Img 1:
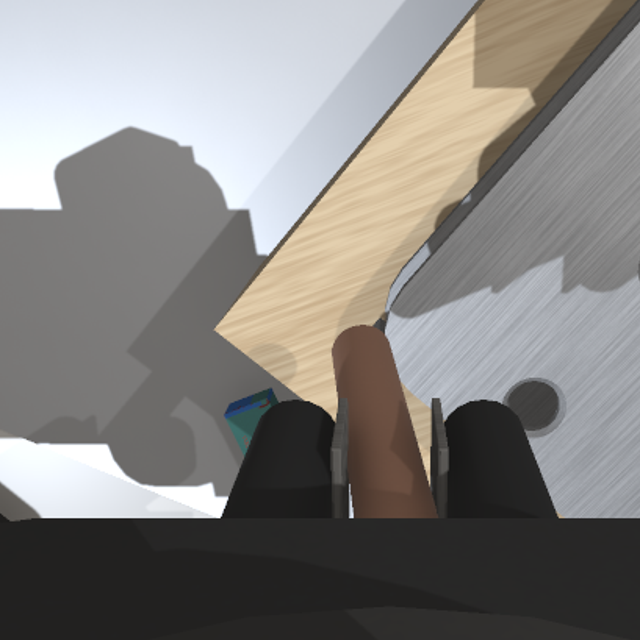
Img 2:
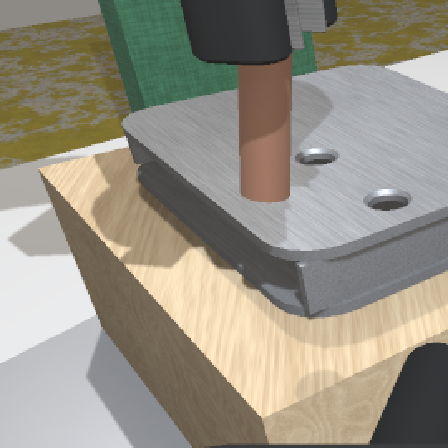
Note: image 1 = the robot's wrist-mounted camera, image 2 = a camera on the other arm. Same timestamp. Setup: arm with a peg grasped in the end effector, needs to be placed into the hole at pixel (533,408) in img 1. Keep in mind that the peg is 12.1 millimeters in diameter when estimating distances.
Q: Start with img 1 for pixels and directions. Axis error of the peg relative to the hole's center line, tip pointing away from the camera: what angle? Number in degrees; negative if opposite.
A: -10
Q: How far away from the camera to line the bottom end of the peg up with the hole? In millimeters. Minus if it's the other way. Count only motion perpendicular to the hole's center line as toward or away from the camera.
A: 27.9
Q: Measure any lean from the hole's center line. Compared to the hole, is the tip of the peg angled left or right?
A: Left.
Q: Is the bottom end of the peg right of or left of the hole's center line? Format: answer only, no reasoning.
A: Left
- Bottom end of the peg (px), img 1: [361, 352]
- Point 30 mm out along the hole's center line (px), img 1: [557, 461]
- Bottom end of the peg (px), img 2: [265, 193]
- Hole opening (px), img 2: [388, 199]
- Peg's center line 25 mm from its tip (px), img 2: [265, 95]
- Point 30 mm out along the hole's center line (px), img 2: [378, 104]
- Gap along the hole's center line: 19.1 mm
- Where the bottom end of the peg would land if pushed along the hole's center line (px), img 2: [278, 257]
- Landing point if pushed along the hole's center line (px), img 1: [364, 326]
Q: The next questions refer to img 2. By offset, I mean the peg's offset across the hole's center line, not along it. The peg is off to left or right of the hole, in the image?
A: Left
